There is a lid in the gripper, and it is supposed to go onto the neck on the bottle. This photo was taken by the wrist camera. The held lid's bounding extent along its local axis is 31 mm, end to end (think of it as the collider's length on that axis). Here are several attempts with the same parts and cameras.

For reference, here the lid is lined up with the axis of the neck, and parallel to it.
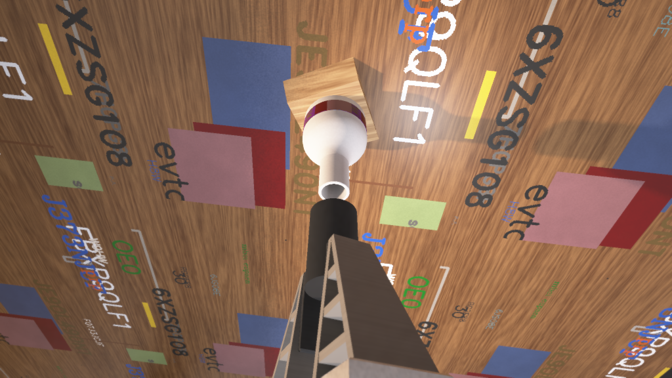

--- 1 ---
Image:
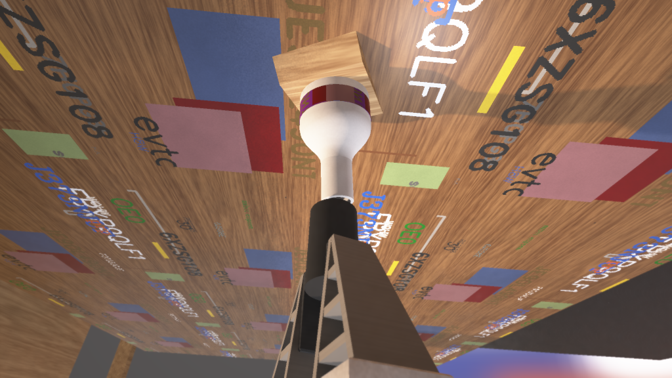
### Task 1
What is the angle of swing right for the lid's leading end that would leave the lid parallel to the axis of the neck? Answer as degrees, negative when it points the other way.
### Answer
-2
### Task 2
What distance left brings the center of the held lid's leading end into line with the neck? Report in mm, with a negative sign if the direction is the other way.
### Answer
-1.6
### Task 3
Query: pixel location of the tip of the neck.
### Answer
(337, 202)
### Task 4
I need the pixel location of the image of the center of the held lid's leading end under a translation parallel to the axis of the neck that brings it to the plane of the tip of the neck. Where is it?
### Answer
(333, 202)
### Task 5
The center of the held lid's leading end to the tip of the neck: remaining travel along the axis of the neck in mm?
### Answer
4.6 mm

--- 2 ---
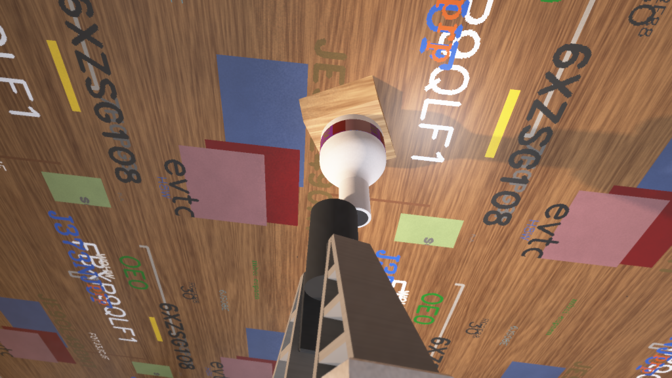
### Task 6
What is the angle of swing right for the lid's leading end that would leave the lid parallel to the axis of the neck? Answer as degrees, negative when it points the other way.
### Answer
0
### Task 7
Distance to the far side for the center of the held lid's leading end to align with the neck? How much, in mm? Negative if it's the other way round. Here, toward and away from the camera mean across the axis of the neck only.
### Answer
3.4
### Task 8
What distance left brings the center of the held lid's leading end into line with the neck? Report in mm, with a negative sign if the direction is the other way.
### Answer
-8.0
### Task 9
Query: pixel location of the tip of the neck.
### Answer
(355, 218)
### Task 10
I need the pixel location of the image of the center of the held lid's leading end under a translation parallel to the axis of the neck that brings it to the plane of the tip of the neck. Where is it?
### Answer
(334, 213)
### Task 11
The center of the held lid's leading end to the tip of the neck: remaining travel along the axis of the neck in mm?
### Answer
0.2 mm

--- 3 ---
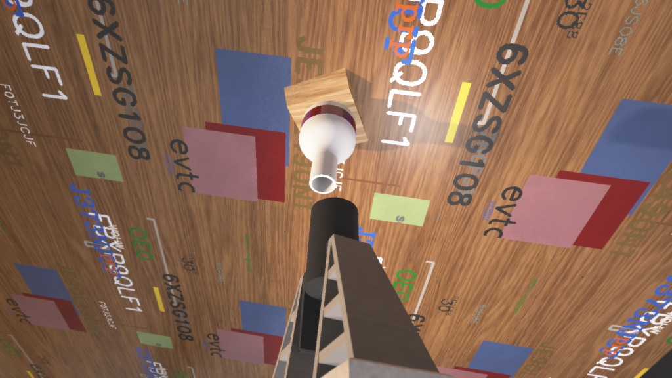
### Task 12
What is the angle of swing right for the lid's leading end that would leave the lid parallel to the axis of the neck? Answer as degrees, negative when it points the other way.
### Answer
2
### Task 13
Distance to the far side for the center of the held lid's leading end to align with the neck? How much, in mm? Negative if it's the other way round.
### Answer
14.0
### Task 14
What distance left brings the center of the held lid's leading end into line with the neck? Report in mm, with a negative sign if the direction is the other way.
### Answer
5.9
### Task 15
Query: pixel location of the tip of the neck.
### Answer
(322, 184)
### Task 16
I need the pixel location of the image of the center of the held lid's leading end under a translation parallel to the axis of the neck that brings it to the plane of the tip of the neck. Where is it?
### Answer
(337, 162)
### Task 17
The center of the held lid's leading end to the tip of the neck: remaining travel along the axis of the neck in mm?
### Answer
28.1 mm

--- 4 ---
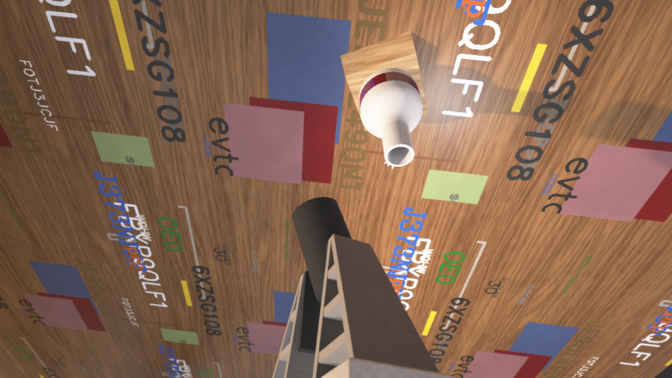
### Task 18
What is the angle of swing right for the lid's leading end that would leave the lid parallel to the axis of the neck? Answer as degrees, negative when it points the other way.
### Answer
18
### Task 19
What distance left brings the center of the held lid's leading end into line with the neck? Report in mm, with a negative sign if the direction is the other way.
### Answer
-34.4
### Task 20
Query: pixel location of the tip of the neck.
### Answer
(399, 156)
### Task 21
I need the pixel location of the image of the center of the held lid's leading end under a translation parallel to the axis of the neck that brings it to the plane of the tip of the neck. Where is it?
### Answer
(318, 159)
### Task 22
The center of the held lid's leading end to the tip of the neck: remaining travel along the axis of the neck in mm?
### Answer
29.0 mm

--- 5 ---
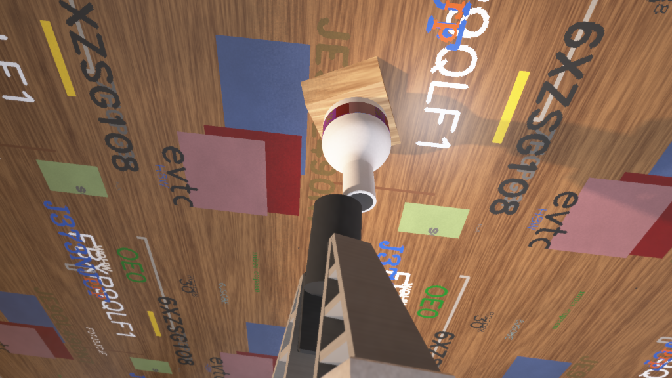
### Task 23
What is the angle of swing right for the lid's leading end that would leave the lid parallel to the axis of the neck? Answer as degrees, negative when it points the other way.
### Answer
-4
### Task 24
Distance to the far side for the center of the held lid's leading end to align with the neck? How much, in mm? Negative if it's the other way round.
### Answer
0.0
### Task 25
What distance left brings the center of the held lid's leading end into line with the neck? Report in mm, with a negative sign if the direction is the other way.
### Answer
-7.9
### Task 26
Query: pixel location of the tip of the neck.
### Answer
(359, 202)
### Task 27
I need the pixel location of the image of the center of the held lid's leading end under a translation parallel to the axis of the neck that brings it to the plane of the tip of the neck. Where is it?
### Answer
(338, 202)
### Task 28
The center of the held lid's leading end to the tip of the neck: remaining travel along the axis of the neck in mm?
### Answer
1.8 mm

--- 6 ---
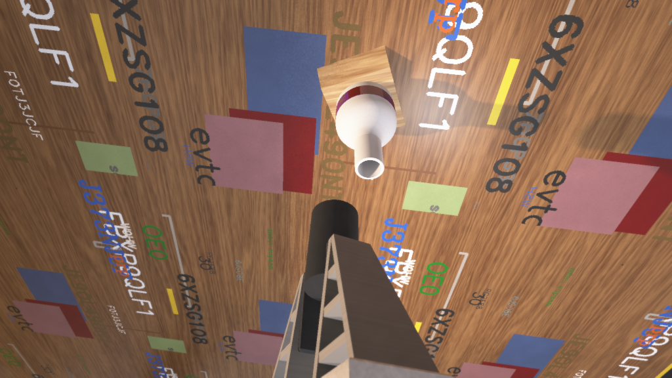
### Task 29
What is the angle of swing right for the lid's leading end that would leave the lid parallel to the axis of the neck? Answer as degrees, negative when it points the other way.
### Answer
-1
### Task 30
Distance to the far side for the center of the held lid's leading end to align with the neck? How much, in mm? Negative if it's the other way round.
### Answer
-0.9
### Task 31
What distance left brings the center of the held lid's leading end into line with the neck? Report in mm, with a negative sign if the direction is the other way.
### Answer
-14.3
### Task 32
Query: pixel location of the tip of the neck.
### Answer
(369, 169)
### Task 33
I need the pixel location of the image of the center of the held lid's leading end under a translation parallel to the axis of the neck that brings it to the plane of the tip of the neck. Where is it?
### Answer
(336, 171)
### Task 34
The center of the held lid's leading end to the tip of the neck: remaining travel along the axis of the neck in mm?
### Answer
24.6 mm

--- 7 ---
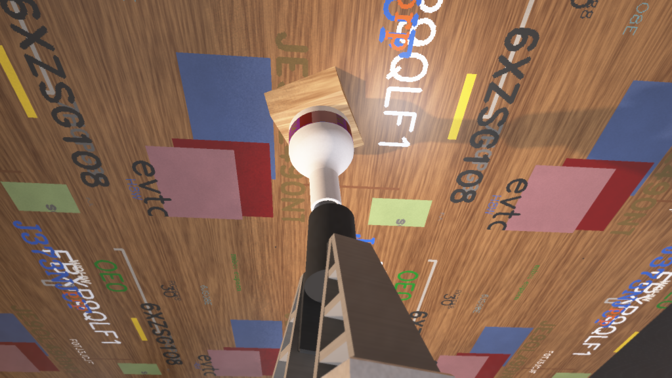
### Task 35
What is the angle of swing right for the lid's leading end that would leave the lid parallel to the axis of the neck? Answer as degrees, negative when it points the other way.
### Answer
-3
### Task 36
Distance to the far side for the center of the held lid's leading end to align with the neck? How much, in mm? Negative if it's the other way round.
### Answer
0.8
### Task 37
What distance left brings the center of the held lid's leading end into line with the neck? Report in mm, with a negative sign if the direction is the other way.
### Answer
1.5
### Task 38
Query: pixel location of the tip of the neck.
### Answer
(326, 208)
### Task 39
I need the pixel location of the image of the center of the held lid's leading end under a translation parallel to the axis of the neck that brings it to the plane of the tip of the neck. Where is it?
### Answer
(330, 206)
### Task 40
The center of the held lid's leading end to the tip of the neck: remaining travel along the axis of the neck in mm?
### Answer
6.5 mm
